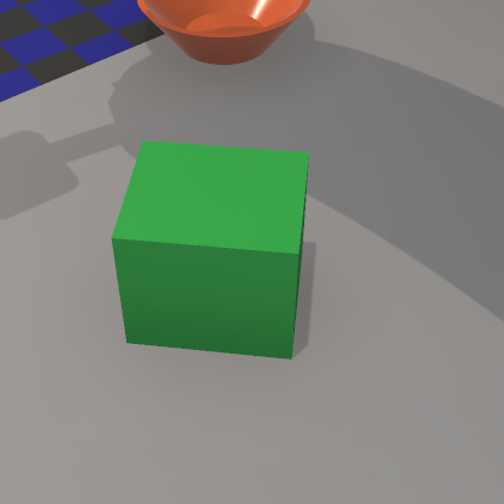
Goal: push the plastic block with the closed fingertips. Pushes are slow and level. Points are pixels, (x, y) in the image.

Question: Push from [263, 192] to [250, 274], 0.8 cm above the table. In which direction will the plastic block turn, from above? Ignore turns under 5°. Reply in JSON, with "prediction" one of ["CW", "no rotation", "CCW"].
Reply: {"prediction": "CW"}
